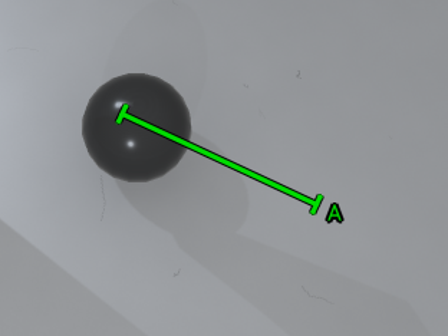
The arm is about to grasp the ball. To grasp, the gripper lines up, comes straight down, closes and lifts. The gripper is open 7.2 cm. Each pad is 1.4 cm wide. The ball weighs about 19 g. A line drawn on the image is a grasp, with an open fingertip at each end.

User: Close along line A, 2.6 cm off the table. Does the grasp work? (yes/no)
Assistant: no
